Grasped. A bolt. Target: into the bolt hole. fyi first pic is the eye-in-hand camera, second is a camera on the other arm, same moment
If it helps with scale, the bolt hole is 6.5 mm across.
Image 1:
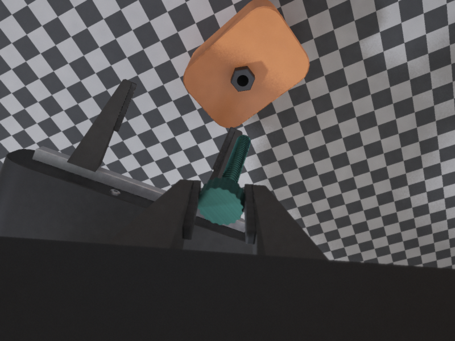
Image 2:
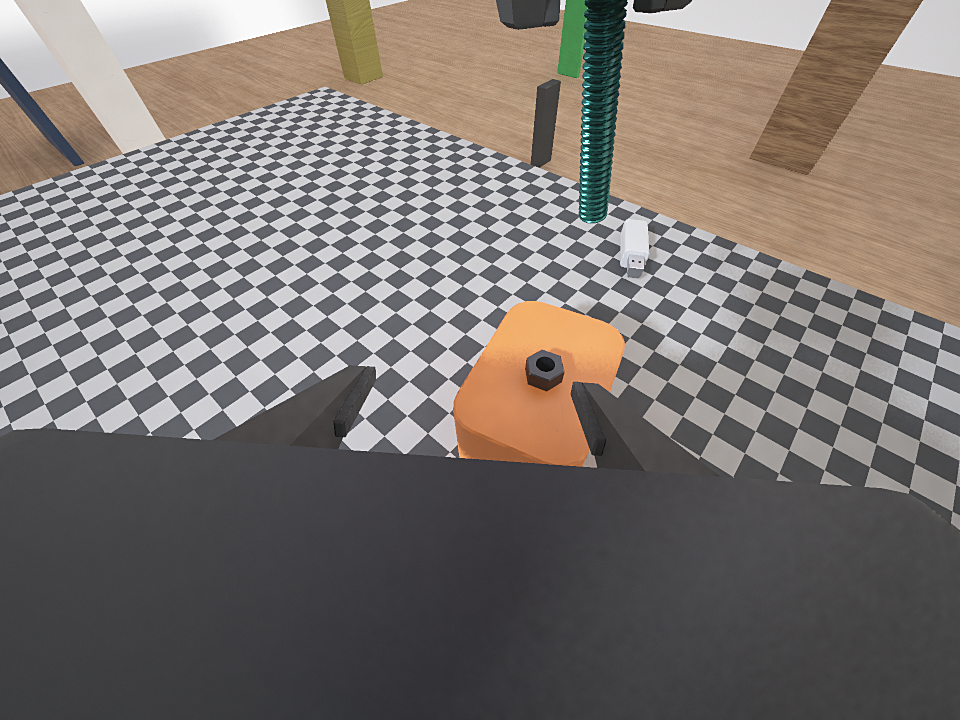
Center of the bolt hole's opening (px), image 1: [242, 80]
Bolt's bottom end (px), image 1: [244, 140]
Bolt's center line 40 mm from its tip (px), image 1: [222, 199]
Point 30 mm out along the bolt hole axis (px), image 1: [243, 100]
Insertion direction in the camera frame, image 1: [0.03, -0.55, 0.83]
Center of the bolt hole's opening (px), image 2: [545, 364]
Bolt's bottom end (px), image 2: [592, 215]
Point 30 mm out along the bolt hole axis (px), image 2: [558, 298]
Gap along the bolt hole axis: 59 mm
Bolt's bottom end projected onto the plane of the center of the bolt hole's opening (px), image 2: [554, 377]
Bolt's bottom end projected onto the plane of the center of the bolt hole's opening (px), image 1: [242, 91]
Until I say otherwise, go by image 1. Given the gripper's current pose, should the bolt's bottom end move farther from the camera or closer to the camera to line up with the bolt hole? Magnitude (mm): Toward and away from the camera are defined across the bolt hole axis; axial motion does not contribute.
Closer, 6 mm
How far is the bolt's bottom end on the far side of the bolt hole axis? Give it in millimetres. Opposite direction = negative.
+6
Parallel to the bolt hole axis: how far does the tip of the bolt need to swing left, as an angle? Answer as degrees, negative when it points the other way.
+10.4
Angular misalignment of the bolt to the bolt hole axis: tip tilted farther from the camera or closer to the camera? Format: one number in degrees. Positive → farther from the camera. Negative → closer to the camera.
+1.1
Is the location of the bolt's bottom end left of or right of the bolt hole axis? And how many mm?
0 mm
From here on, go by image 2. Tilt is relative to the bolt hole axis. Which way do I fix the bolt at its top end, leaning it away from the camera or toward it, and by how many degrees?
Away from the camera, 6.4°
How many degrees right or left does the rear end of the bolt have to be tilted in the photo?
8.3° right.
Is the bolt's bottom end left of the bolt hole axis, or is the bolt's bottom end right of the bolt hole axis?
Right
